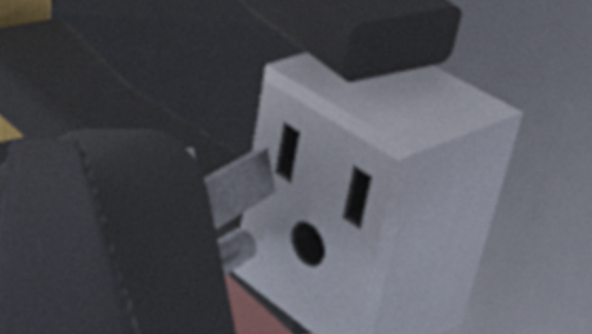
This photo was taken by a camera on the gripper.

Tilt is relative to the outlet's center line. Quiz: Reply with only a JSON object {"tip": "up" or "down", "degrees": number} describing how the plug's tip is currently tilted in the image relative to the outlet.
{"tip": "up", "degrees": 7}
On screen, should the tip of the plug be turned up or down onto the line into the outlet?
down
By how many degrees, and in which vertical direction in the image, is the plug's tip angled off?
7° up
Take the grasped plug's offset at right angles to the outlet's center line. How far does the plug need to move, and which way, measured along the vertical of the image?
4 mm toward the bottom
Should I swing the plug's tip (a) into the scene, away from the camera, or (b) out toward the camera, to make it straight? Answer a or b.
b
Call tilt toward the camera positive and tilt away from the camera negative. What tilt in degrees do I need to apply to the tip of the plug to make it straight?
+11°
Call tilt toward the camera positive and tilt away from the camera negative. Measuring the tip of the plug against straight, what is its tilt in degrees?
-11°
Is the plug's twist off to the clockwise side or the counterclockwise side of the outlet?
counterclockwise
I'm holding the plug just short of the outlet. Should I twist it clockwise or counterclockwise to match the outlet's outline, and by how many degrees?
Clockwise, 23 degrees.
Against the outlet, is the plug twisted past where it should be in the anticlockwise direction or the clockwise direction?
anticlockwise
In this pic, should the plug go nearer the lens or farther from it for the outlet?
Nearer
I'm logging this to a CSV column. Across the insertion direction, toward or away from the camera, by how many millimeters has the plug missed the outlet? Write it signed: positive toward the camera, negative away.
-11
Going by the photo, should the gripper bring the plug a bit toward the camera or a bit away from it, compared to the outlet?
A bit toward the camera, 11 mm.
